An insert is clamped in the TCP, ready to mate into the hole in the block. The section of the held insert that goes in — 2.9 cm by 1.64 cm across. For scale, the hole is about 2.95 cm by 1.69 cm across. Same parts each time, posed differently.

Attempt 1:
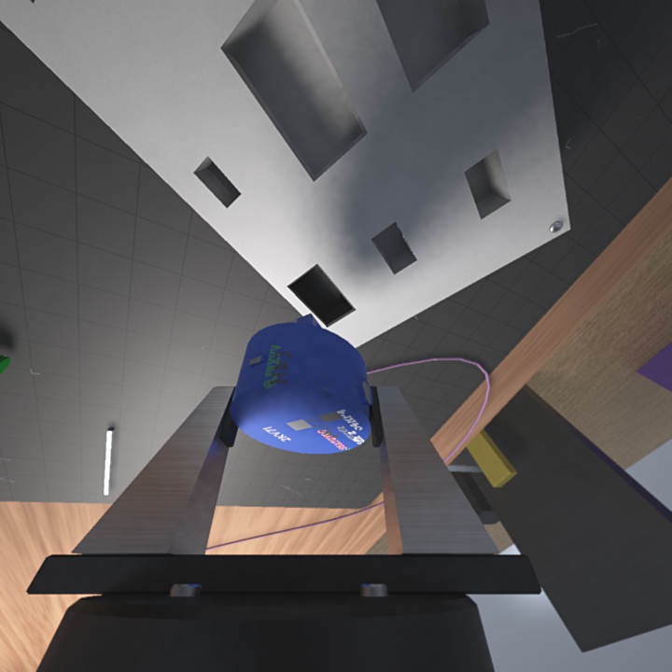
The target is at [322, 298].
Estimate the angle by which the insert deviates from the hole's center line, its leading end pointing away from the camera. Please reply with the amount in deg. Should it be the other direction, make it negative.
-7
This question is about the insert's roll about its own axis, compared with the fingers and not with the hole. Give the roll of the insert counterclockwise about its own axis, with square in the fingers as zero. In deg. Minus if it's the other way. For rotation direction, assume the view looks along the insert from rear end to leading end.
26
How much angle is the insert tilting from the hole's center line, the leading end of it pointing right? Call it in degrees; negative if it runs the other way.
1
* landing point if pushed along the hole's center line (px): [314, 304]

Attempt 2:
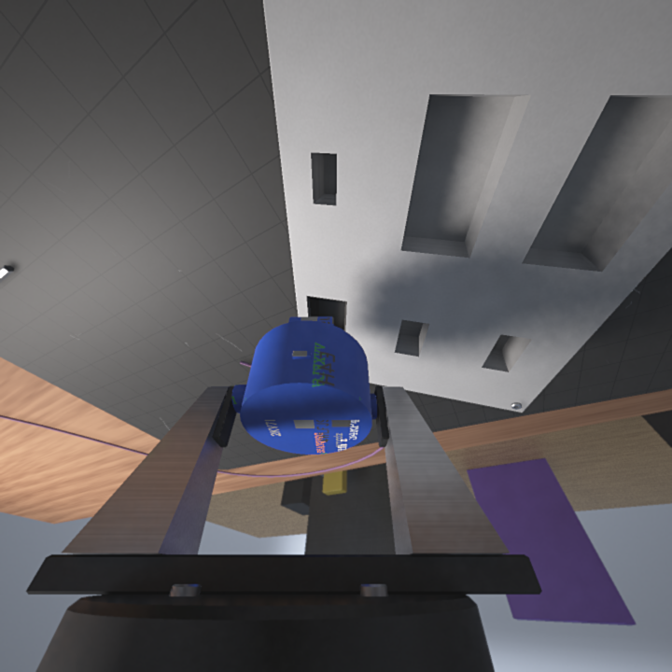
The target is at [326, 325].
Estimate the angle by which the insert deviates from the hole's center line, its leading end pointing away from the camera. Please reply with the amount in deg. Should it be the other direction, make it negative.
0
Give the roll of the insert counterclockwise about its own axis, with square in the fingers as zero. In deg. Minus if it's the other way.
0
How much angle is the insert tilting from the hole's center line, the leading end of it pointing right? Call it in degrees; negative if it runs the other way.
-14
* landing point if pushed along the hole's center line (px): [326, 313]

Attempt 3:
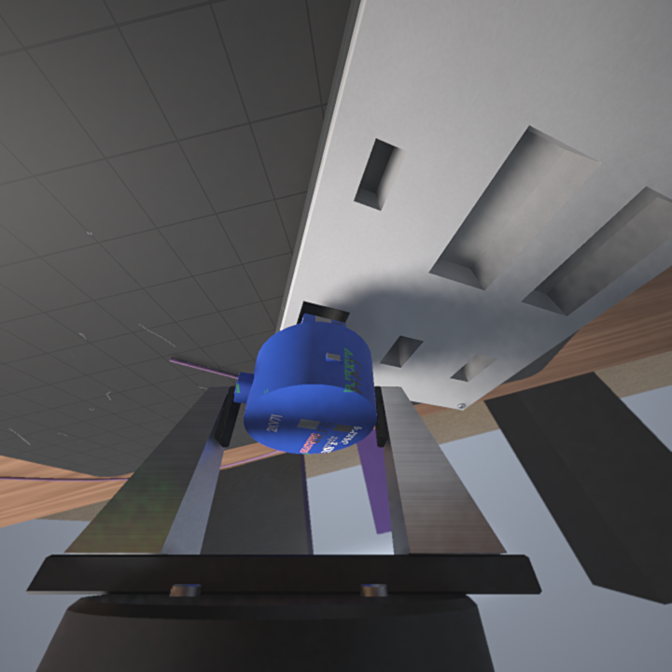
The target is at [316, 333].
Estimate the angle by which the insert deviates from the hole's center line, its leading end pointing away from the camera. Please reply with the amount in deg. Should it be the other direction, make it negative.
0
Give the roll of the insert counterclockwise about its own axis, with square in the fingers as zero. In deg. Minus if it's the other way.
-18
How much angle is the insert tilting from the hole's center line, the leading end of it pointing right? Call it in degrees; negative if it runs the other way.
0
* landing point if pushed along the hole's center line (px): [316, 333]

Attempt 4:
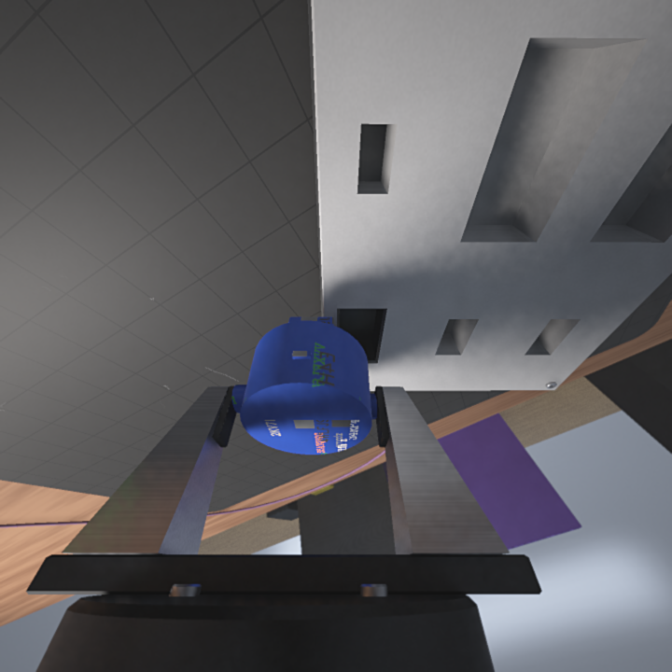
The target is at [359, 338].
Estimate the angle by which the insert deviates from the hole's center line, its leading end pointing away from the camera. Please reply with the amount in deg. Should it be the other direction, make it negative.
-3
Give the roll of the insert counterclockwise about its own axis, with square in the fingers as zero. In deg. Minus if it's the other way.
0
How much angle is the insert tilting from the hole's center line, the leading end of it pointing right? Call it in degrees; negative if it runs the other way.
1
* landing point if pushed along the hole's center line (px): [314, 339]

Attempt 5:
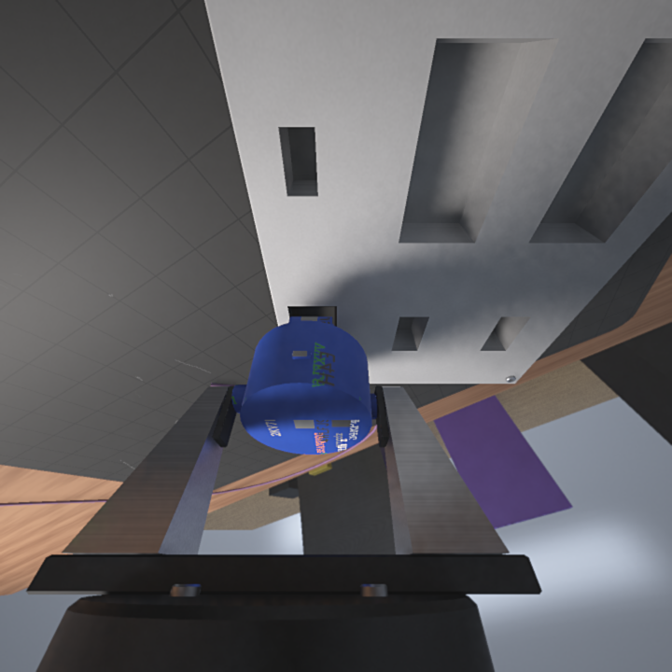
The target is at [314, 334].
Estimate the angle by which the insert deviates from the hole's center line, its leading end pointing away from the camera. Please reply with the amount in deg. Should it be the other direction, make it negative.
0
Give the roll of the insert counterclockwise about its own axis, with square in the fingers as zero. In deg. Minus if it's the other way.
0
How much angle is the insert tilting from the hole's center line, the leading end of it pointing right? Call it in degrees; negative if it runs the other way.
0
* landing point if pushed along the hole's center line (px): [314, 334]
